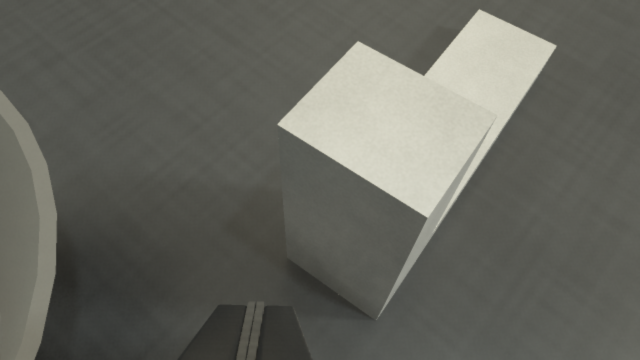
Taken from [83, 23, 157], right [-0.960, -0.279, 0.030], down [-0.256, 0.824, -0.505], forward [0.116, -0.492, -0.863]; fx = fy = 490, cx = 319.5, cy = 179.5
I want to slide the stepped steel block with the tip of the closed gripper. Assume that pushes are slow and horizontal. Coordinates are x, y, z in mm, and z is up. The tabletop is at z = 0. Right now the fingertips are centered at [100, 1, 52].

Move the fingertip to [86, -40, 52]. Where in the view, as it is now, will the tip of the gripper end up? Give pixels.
[368, 182]

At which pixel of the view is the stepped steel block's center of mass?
[407, 163]

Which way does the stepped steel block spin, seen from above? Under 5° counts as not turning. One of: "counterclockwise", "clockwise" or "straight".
straight

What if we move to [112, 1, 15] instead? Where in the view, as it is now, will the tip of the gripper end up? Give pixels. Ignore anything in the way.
[226, 347]

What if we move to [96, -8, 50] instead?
[286, 295]

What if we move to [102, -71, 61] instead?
[338, 54]

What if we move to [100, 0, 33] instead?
[265, 340]
